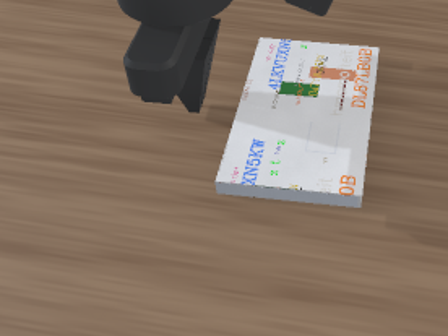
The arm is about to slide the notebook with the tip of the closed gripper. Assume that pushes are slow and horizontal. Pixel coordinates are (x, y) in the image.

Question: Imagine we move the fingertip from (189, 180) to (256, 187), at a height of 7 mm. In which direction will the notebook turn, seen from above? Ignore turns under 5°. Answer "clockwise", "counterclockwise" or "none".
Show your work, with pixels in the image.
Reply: In the image, it goes mostly right.
The center of mass is at (305, 114).
The push's line passes below the center of mass.
Pushing right, below the center of mass, turns it counterclockwise.
Answer: counterclockwise
